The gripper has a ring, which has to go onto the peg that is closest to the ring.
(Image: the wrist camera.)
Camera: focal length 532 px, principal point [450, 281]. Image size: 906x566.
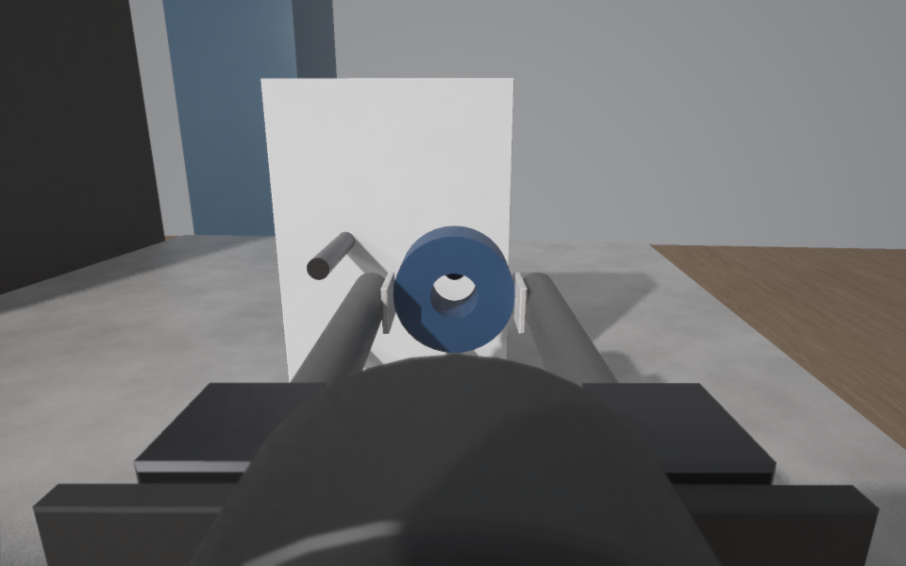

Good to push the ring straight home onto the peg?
Yes. It's lined up and straight, so push it straight on.
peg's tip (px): [454, 269]
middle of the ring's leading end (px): [454, 279]
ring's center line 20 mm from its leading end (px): [453, 295]
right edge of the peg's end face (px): [466, 269]
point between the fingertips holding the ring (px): [454, 292]
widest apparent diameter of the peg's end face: 23 px
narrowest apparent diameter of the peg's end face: 22 px
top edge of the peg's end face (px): [454, 257]
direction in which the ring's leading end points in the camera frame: [0.01, -0.27, 0.96]
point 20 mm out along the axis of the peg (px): [454, 282]

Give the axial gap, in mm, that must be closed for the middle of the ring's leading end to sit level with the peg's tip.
Unclear when looking along the axis: about 2 to 25 mm. A look from the side would settle it.
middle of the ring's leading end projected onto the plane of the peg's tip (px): [454, 274]
